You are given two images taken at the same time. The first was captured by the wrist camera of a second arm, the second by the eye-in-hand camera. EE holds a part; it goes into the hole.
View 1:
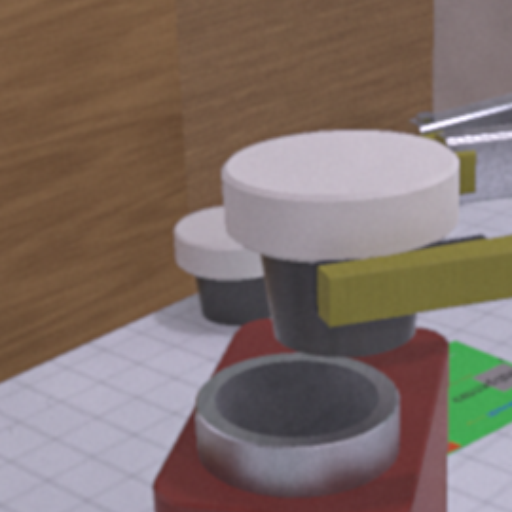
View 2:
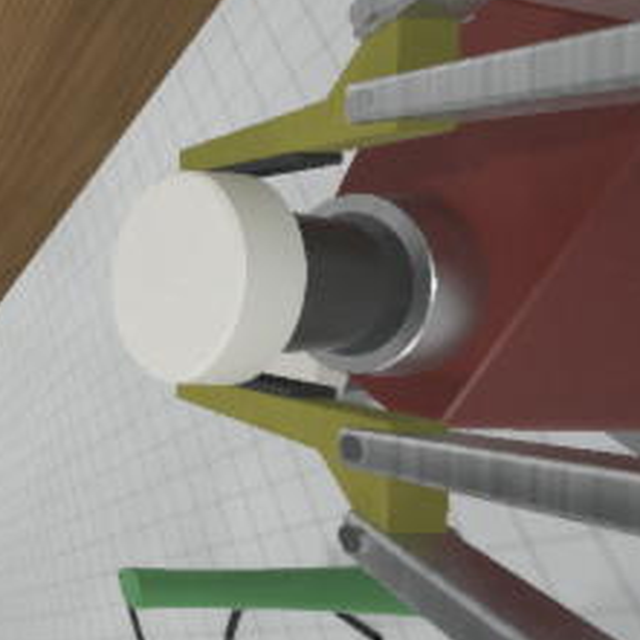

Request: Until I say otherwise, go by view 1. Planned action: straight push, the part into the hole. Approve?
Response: No. Swing the part's back end 2.2° nearer to the camera, pivoting on its leading end. Move the part 10.2 mm to the left and 3.6 mm nearer to the camera. Then guide it straight in.
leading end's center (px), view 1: (344, 329)
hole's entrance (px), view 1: (296, 397)
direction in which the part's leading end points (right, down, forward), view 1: [0.07, 0.93, 0.36]
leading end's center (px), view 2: (326, 284)
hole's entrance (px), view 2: (344, 283)
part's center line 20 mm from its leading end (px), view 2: (236, 280)
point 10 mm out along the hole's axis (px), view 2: (302, 283)
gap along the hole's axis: 13.5 mm
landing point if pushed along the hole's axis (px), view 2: (387, 285)
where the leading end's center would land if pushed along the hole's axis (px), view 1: (345, 387)
